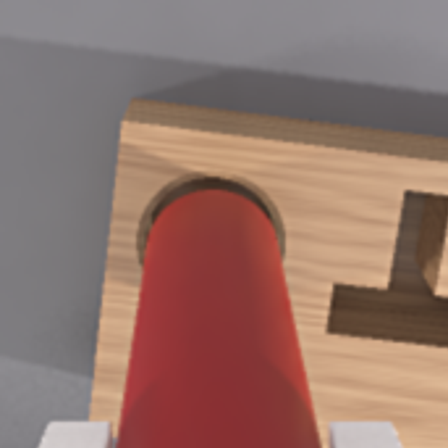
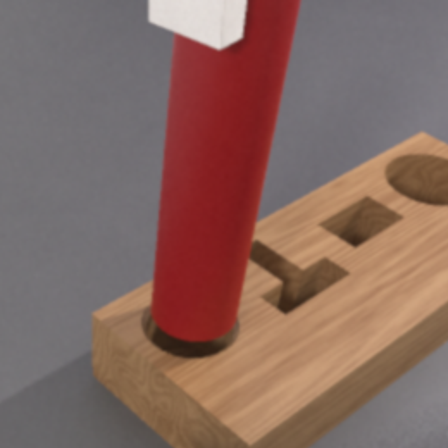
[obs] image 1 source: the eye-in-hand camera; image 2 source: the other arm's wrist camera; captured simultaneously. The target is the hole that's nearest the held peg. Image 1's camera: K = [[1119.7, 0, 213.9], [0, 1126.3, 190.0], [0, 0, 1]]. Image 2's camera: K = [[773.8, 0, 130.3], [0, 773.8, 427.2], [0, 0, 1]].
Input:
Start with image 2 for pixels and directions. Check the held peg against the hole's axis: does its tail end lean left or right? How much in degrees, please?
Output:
right, 0.9°
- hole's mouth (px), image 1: (211, 243)
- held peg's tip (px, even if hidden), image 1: (212, 251)
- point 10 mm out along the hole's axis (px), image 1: (211, 256)
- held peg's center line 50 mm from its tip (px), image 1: (214, 333)
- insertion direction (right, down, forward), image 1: [0.00, -0.24, 0.97]
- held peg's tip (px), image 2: (193, 315)
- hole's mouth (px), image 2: (190, 323)
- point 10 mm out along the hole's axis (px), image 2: (192, 302)
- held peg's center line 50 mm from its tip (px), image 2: (210, 192)
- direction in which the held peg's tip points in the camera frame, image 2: [-0.04, 0.63, 0.77]
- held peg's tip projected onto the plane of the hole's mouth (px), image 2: (192, 324)
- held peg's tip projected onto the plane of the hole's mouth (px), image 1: (212, 246)
